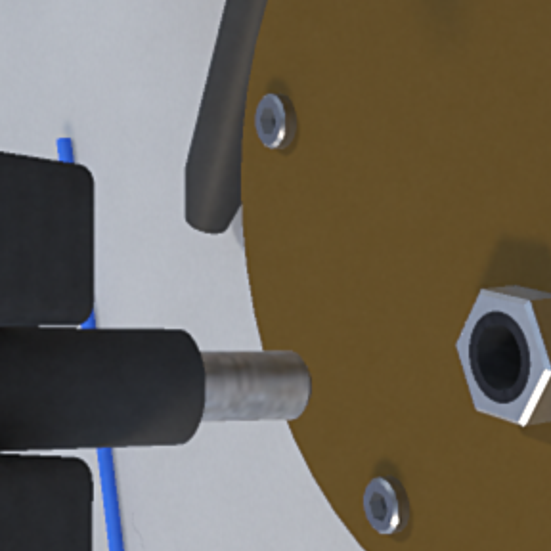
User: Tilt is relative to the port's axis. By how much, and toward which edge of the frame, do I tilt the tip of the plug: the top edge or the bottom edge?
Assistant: 6° toward the top edge
